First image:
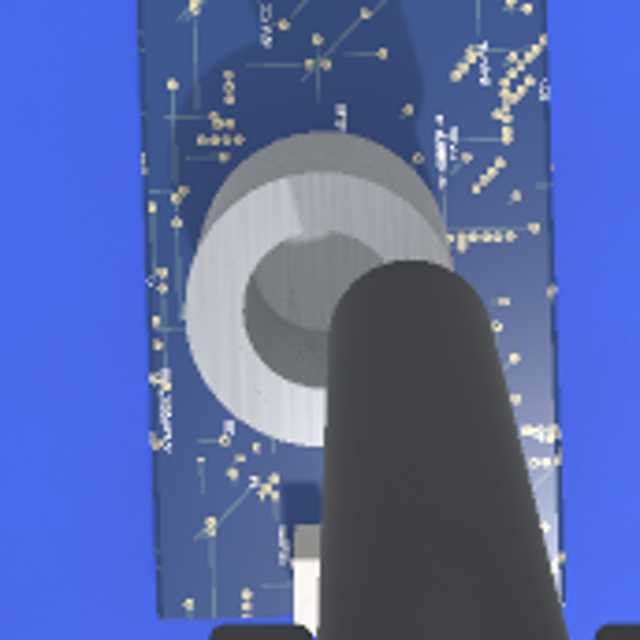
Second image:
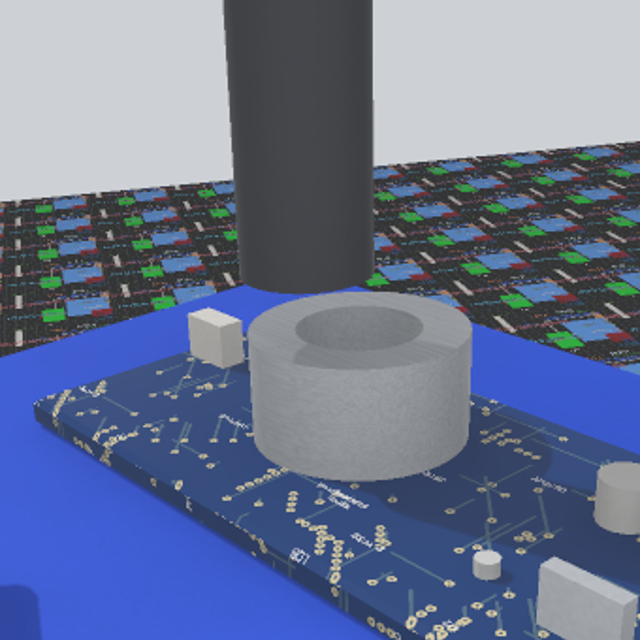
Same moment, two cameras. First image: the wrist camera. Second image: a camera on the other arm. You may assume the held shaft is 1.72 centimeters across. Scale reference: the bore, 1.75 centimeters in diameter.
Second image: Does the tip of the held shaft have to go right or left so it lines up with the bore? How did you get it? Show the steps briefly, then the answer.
Tip at (306, 272), bore at (358, 327)
Gap along the axis ≈ 10.1 mm
Pushed straight in, it lands at (309, 346)
Its miss has a component of 50.1 px left
Scale that way ≈ 7.5 px/mm
Offset = 50.1 / 7.5 = 6.7 mm
So: right
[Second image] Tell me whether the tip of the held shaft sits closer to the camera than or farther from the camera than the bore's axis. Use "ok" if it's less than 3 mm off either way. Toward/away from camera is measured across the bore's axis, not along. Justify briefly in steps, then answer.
The second image: tip at (306, 272), bore at (358, 327)
The first image: tip at (410, 342), bore at (321, 309)
Let g be the gap along the axis, d the offset away from the second image's camera, and s the offset to the right in the second image
s ≈ -6.7 mm
In the second image it looks 7.1 mm out along the axis: 0.94 g + 0.35 d + 0.01 s = 7.1
In the first image it looks 9.4 mm across the axis (right is positive): -0.6 d - 0.8 s = 9.4
Solving: g = 10.1 mm, d = -6.7 mm
So: closer
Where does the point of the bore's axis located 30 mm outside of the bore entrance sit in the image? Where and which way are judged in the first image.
(314, 453)
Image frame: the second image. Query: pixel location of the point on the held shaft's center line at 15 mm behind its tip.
(302, 153)
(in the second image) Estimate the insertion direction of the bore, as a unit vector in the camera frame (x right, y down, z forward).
[0.05, 0.89, 0.44]
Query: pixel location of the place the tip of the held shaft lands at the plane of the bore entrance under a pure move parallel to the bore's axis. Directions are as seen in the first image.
(406, 301)
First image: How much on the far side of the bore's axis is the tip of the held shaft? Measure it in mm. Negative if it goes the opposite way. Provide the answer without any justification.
-0.6
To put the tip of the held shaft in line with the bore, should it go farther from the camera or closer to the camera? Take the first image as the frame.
farther
